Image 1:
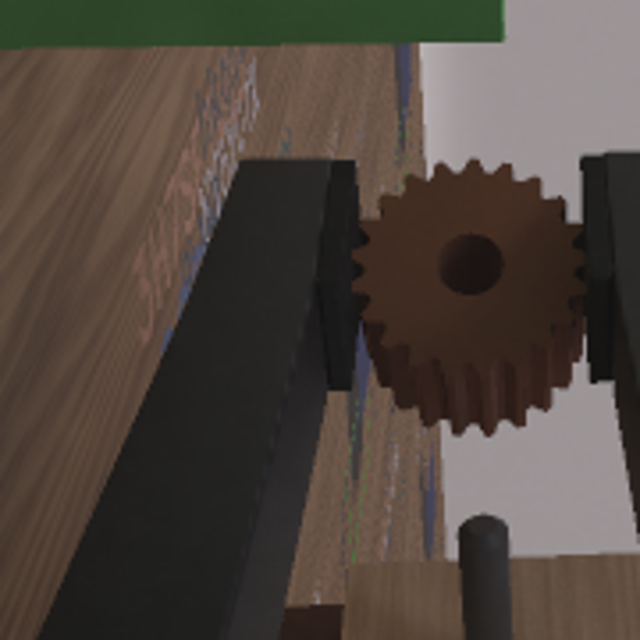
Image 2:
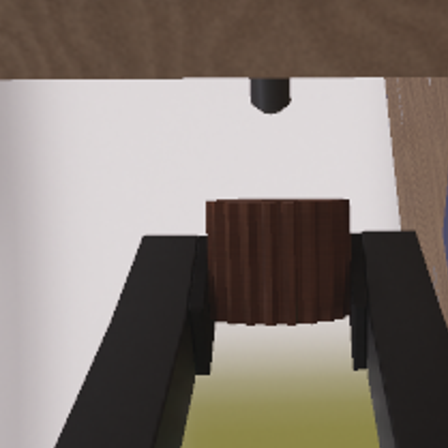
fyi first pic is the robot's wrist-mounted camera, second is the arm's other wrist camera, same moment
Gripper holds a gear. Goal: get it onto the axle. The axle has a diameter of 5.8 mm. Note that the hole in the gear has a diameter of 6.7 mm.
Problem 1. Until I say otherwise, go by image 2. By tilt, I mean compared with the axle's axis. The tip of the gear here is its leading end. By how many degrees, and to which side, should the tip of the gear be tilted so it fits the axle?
2° to the left

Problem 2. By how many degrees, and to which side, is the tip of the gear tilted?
2° to the right

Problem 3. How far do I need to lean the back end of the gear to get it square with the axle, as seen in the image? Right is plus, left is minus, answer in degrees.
2°

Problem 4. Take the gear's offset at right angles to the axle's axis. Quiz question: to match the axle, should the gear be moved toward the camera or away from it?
Toward it

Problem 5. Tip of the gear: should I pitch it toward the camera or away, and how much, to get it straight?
Toward, 29°

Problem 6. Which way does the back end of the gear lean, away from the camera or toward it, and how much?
Toward the camera, 29 degrees.

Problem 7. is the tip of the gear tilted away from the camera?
yes
